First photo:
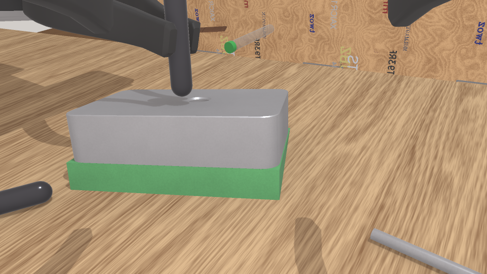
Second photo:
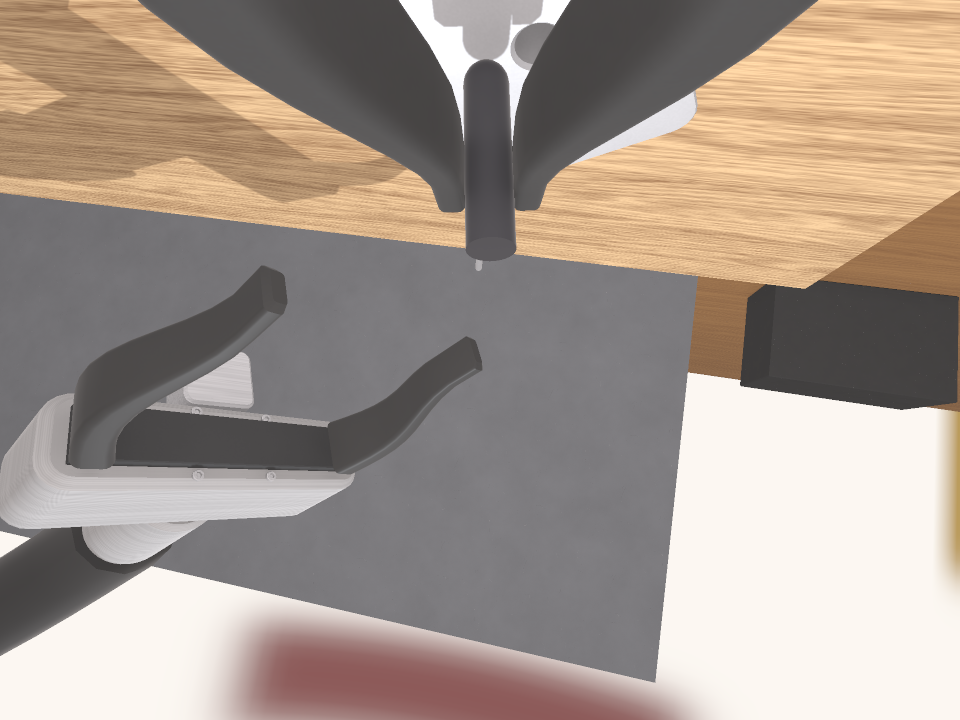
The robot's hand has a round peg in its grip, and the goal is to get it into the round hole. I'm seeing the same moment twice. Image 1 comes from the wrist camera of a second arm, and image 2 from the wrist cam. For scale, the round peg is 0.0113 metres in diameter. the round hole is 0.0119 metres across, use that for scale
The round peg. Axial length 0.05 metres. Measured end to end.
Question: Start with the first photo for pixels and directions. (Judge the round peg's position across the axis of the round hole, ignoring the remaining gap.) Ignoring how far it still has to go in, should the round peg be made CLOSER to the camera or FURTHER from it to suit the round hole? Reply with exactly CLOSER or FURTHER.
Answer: FURTHER
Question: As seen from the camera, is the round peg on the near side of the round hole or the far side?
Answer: near
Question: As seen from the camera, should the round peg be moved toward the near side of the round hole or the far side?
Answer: far
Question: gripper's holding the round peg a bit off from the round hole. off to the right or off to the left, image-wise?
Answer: to the left
